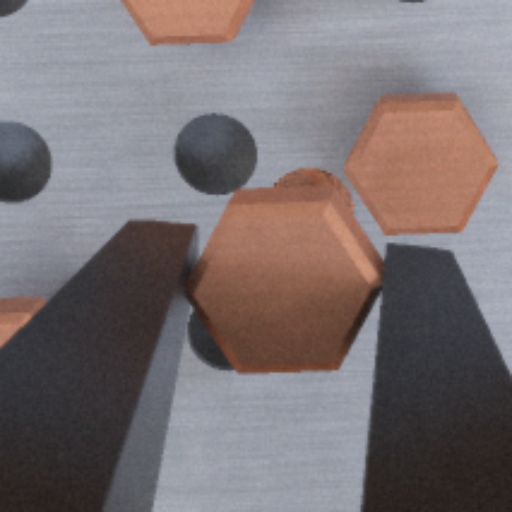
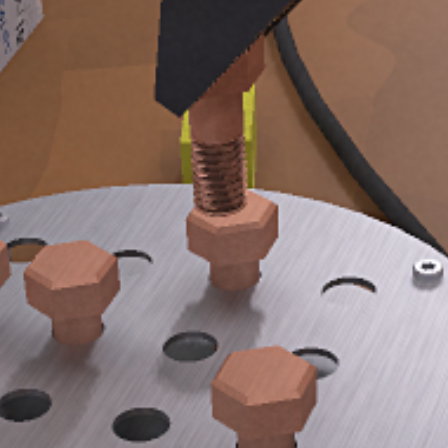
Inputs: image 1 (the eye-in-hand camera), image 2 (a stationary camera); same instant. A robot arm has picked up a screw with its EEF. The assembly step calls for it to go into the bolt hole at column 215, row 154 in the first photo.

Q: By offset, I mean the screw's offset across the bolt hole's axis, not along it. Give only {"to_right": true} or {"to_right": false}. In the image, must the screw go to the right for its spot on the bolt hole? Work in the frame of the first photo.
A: {"to_right": false}
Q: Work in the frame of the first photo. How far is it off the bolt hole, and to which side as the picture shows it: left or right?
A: 15.9 mm to the right
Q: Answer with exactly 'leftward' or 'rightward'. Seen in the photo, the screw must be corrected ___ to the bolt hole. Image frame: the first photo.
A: leftward
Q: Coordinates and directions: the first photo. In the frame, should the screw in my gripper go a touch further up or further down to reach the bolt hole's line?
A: up
